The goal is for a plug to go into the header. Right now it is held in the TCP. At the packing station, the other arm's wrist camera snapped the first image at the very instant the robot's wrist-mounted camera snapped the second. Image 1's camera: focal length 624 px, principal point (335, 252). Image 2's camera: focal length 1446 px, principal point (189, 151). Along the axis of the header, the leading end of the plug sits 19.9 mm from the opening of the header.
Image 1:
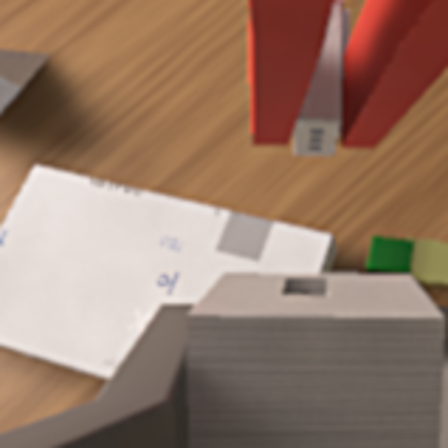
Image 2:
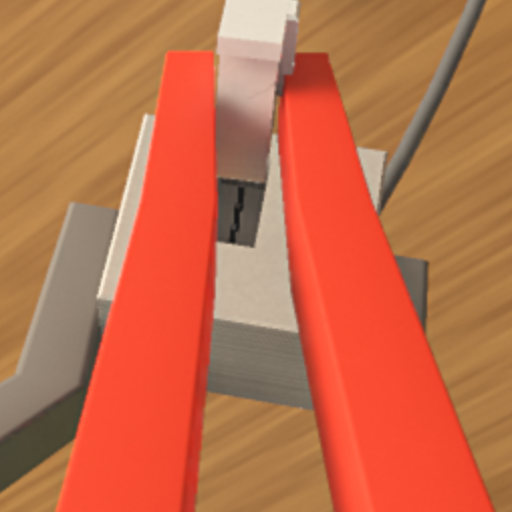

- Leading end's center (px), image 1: (315, 140)
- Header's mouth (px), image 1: (305, 286)
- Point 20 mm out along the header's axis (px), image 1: (307, 141)
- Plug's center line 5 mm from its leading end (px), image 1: (316, 103)
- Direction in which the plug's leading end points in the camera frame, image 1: [0.00, 0.98, -0.18]
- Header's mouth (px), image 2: (237, 198)
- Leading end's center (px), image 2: (243, 146)
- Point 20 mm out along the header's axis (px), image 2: (242, 97)
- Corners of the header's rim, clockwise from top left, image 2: (221, 151), (271, 159), (254, 248), (202, 239)
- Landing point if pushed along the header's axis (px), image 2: (238, 244)
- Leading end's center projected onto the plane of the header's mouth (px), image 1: (313, 295)
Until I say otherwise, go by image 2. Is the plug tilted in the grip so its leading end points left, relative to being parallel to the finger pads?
Yes
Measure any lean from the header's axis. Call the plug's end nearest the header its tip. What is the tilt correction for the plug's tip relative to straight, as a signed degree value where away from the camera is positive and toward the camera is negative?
+19°
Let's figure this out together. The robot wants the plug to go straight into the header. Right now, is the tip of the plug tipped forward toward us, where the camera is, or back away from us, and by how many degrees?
Forward toward us, 19 degrees.
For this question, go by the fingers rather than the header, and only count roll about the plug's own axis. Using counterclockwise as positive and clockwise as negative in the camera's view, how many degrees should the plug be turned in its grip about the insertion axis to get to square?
+8°
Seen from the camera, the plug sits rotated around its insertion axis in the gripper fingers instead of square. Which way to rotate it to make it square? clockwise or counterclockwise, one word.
counterclockwise
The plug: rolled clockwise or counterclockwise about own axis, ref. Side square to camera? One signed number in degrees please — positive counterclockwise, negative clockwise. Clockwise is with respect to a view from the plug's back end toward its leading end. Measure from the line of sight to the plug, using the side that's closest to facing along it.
-3
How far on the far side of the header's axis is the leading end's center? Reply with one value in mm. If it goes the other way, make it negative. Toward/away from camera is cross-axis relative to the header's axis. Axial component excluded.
-6.3
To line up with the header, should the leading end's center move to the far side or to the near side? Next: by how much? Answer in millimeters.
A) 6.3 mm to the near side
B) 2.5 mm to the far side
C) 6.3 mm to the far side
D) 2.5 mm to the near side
C
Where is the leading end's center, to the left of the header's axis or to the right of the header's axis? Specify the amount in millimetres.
Right, 0.4 mm
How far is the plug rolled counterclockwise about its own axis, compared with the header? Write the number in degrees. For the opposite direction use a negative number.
+3
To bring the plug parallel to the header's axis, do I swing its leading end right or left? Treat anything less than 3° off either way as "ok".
ok
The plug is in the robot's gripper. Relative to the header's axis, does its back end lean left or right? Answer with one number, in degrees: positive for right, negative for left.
+2
